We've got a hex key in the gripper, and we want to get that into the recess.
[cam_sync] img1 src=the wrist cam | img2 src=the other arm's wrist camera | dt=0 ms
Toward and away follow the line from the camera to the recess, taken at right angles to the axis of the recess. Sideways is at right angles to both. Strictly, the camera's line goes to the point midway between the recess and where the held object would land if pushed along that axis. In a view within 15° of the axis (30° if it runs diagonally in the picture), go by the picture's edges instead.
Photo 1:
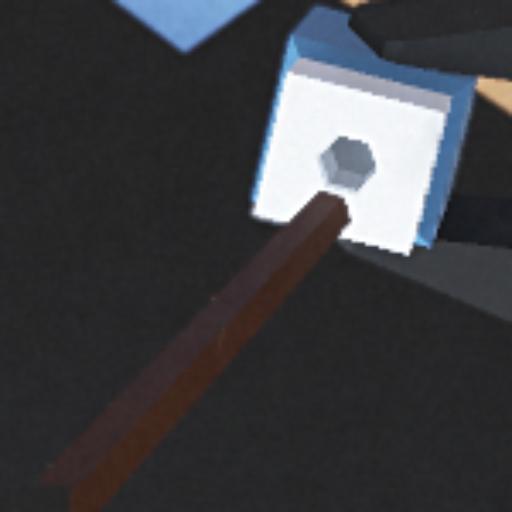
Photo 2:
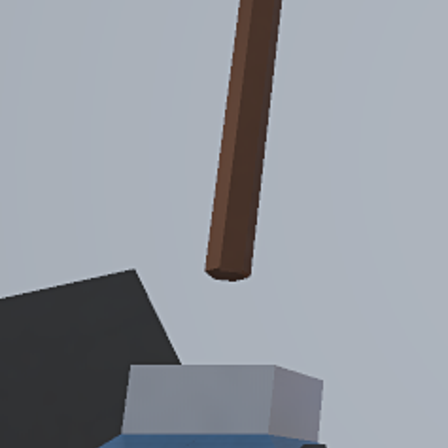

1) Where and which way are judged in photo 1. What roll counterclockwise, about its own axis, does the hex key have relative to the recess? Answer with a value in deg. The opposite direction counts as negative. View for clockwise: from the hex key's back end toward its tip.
1
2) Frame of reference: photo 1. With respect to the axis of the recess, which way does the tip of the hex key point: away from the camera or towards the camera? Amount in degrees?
4° towards
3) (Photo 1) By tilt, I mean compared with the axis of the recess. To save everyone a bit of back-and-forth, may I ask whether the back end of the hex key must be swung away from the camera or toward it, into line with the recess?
Toward
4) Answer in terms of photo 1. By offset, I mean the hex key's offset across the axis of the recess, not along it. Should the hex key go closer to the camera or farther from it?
Closer
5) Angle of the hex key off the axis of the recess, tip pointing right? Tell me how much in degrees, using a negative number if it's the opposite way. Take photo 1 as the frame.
5
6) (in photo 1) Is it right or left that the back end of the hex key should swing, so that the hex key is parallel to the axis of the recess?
right
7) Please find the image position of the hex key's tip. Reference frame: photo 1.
x=328, y=213
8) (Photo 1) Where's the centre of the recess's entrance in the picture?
x=348, y=164
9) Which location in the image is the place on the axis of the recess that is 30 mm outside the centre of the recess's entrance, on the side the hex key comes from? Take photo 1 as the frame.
x=289, y=266
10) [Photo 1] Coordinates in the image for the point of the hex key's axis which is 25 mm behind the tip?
x=238, y=310
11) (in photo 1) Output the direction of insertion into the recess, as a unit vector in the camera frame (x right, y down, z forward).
[0.04, -0.20, 0.98]
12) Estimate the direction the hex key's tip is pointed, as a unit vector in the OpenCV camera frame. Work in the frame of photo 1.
[0.15, -0.21, 0.96]
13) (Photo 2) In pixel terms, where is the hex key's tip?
x=227, y=276
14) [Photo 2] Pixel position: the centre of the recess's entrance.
x=232, y=373
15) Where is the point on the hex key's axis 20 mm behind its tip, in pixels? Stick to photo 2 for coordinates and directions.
x=248, y=103
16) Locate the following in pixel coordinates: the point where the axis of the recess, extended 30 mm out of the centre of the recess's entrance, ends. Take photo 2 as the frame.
x=264, y=96
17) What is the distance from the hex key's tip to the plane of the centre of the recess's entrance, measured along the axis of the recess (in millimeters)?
10
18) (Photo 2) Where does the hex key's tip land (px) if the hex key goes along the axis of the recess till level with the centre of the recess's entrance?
x=216, y=373
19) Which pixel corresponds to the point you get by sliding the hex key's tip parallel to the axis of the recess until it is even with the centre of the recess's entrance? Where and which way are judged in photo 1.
x=345, y=181
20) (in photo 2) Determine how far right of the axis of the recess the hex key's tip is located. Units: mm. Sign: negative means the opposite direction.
-2
